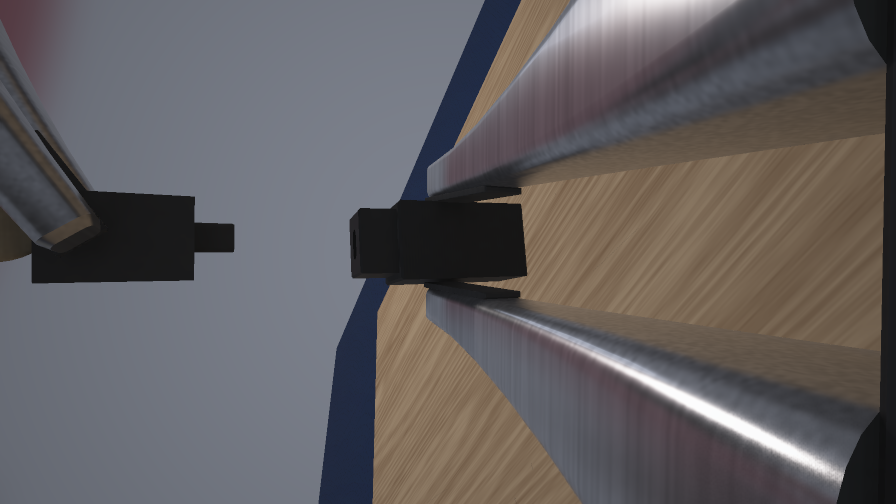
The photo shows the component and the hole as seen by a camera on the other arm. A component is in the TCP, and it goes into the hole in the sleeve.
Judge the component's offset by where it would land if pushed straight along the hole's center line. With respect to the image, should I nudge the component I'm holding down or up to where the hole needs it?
down

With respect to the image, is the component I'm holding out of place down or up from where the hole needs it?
up

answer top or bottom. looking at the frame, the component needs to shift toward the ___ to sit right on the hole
bottom

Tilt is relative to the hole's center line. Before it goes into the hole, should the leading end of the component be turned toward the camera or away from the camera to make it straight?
toward

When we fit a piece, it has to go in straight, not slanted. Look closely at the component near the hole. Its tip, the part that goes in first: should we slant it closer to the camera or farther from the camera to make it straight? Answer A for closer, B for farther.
A

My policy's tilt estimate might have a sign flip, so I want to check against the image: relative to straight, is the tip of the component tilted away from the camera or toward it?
The tip is tilted away from the camera.
